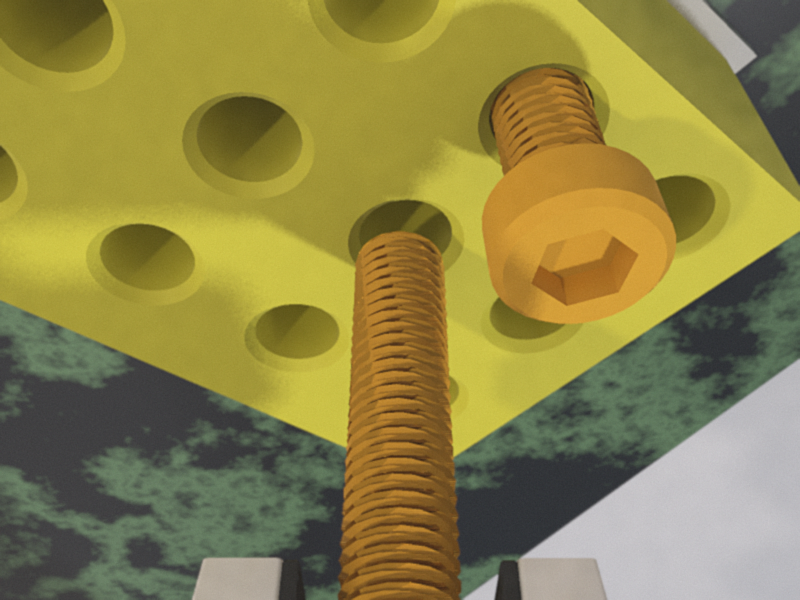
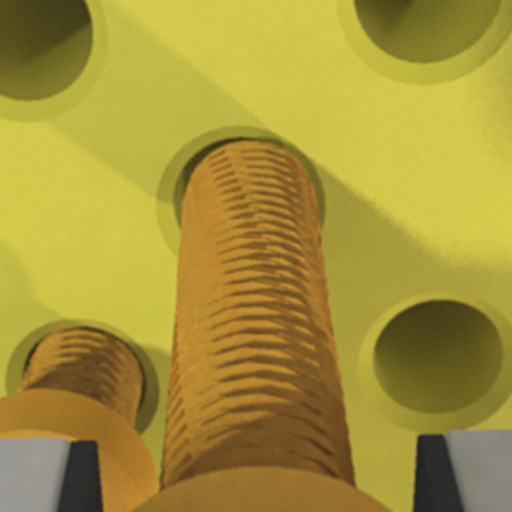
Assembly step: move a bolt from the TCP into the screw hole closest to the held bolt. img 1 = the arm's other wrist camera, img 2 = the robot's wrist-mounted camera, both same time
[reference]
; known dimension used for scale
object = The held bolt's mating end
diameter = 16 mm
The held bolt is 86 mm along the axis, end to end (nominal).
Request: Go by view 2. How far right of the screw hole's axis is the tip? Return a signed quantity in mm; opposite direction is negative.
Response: 1.0

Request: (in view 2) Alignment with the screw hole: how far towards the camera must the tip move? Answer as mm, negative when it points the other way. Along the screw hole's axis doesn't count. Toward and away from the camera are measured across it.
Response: -2.2

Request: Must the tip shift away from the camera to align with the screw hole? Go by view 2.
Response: yes

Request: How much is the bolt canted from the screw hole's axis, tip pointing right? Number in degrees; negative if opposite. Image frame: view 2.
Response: -3

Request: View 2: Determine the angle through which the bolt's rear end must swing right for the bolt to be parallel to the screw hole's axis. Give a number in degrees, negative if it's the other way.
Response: -3

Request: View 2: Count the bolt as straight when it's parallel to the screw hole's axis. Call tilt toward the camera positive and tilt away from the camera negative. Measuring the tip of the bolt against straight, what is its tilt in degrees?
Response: +2°
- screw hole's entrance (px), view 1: (406, 243)
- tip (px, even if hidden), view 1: (399, 262)
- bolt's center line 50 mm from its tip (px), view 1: (399, 507)
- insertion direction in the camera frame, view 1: [-0.05, -0.73, 0.69]
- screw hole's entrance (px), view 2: (240, 208)
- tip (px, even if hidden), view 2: (249, 200)
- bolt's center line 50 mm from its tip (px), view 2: (255, 421)
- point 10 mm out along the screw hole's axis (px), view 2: (236, 239)
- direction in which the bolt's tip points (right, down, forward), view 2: [0.03, -0.52, 0.86]
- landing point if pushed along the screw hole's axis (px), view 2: (250, 192)
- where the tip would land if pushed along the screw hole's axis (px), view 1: (399, 251)
